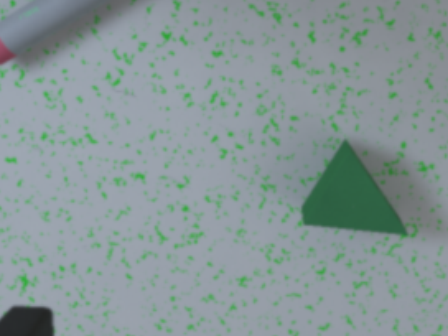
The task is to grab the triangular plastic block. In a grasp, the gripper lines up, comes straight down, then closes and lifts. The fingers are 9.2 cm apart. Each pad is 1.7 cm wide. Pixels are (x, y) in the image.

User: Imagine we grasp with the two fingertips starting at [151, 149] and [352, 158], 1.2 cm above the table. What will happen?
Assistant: A finger hits the triangular plastic block on the way in.
